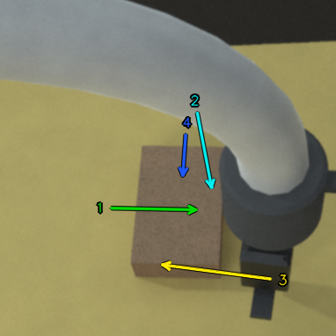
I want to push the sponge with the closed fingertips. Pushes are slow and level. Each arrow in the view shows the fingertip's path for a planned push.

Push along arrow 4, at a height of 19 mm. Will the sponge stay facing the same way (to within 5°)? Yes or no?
Yes
